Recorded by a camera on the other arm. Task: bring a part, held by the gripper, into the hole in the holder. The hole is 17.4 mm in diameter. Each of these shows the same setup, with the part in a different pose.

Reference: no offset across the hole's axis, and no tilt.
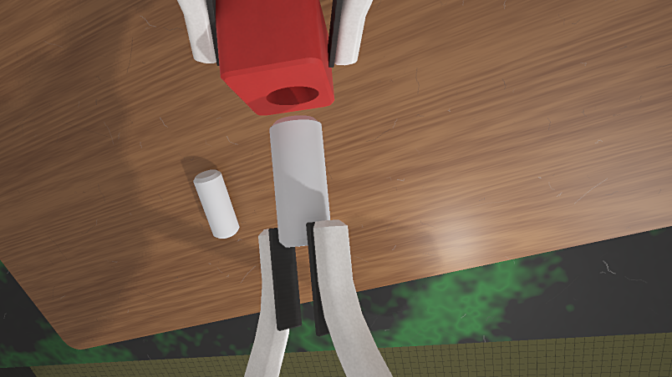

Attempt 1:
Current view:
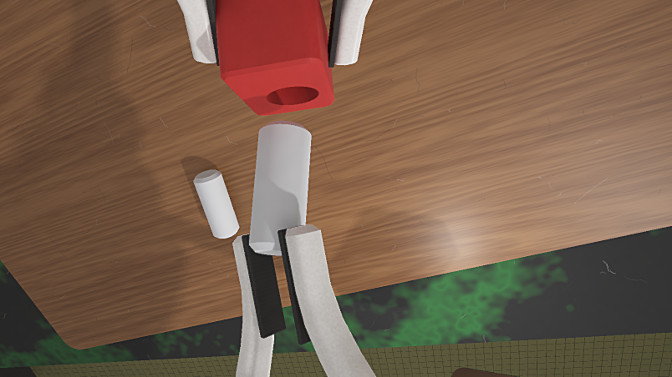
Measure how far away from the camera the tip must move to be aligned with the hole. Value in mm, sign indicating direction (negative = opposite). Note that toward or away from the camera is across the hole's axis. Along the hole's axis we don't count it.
0.7

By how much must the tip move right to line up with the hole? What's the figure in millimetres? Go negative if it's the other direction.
3.2

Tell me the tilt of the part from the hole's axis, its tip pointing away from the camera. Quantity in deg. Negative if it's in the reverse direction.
8

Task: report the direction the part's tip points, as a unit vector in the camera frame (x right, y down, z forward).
[0.07, -0.98, 0.18]

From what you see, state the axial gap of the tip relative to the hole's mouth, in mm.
10.8 mm

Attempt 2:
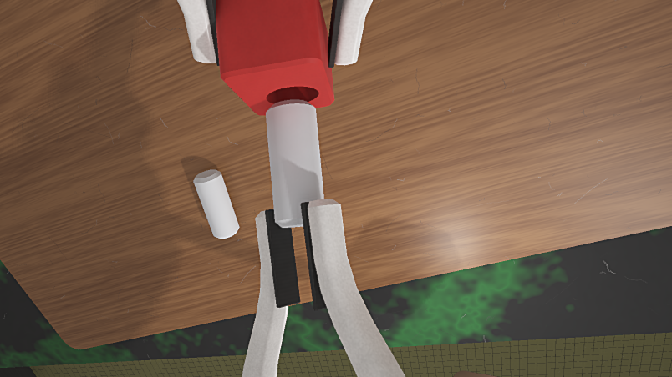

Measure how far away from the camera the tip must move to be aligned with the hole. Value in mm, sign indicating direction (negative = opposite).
-4.9

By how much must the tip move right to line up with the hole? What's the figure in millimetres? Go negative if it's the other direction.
1.1

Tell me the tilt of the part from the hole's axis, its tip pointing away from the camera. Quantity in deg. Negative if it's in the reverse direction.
0

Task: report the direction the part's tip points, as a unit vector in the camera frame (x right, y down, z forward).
[-0.09, -0.99, 0.05]

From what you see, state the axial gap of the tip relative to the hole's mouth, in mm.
1.6 mm
